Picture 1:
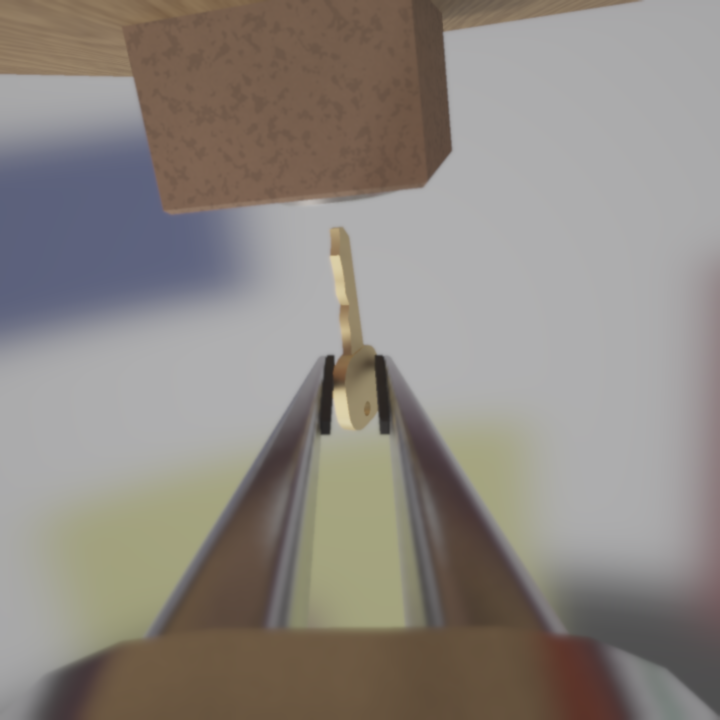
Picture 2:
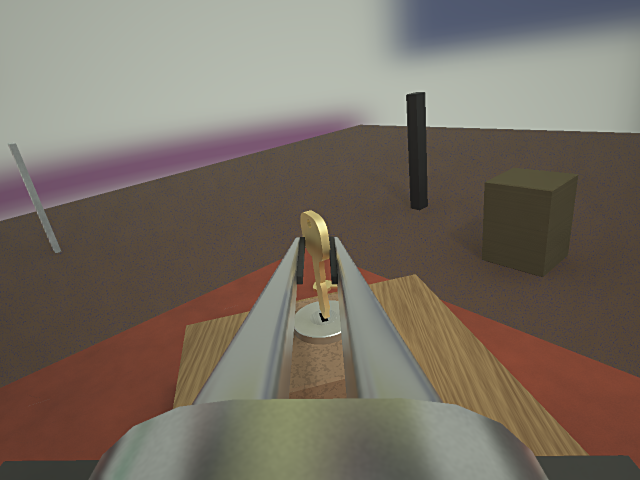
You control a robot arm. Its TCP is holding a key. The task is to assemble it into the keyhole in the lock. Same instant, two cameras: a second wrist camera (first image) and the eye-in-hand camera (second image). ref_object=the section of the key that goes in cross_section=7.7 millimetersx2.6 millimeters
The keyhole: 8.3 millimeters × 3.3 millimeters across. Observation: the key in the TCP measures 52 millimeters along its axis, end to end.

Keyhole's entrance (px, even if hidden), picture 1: (341, 195)
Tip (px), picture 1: (336, 227)
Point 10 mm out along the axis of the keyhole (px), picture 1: (346, 234)
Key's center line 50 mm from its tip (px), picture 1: (362, 414)
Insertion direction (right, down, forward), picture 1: [-0.13, -0.93, -0.35]
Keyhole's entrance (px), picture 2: (323, 317)
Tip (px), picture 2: (326, 316)
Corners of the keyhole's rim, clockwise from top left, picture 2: (318, 313), (324, 312), (328, 320), (322, 322)
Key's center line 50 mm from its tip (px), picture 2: (312, 218)
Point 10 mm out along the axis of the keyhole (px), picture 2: (321, 300)
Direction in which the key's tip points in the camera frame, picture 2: [0.13, 0.91, 0.40]
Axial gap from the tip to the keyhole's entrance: 6.4 mm
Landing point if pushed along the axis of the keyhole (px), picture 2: (328, 327)
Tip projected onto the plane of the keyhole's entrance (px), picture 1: (332, 201)

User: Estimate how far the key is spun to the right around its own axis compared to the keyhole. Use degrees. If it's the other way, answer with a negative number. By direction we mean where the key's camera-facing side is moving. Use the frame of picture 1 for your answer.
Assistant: -14.0

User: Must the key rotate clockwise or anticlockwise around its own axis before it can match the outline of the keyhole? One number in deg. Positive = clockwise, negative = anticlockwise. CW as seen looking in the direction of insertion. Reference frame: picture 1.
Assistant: 14.0

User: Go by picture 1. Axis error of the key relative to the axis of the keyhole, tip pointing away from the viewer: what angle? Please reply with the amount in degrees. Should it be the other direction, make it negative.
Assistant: 0.0

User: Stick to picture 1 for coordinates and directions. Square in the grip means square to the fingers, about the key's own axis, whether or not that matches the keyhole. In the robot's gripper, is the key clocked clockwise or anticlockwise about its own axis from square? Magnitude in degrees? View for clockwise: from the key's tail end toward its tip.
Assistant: Anticlockwise, 25.7°

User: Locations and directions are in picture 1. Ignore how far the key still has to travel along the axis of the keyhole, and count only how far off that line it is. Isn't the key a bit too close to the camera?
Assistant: Yes

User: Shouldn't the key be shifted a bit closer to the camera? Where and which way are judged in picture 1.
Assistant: No

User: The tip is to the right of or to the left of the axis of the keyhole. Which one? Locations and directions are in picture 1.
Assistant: Left

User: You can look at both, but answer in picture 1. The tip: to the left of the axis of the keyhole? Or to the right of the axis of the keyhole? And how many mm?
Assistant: Left, 2.3 mm
